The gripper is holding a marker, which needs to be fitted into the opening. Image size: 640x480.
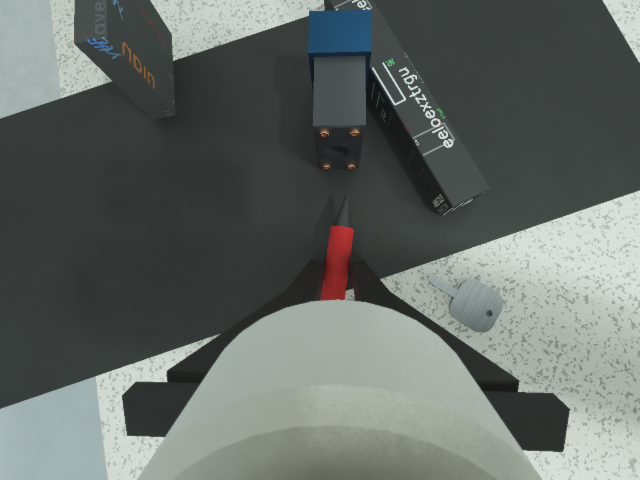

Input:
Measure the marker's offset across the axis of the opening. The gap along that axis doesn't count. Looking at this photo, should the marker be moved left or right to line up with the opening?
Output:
It should be moved left.
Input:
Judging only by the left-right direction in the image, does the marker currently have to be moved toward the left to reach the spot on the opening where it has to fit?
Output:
Yes
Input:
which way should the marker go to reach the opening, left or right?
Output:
left
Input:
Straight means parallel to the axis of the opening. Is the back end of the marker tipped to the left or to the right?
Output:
left
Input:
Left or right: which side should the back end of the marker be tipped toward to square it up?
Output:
Right
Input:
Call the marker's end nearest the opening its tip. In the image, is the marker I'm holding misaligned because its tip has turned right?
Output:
Yes
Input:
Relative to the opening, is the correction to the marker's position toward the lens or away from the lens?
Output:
Toward the lens
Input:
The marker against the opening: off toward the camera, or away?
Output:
away
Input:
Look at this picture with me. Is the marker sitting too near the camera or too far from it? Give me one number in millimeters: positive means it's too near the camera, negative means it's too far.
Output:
-9.0 mm
